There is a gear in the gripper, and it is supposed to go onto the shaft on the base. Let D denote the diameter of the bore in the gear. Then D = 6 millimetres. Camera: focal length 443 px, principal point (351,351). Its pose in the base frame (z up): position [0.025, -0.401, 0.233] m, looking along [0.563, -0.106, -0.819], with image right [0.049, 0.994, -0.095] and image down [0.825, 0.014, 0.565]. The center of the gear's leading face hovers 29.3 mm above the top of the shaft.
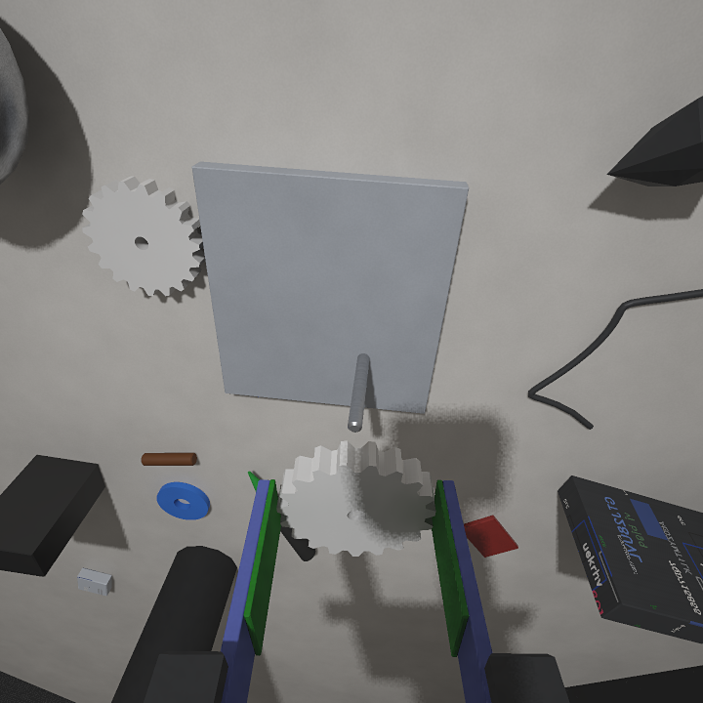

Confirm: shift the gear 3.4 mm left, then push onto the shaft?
Not yet. Swing the gear's rear end 4.6° left and 2.7° to the near side, pivoting on its leading end. Then make that move, and push it straight on.
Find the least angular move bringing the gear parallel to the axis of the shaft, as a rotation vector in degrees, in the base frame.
[4, -3, 0]
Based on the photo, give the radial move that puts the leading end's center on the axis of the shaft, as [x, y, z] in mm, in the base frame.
[-0.1, -3.5, 0.0]
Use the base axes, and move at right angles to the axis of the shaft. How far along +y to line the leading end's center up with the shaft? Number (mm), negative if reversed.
-3.5
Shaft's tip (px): (354,428)
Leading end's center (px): (356,491)
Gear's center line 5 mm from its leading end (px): (356,504)
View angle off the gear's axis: 55.1°
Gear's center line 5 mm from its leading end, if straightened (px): (355,504)
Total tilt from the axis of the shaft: 5.3°
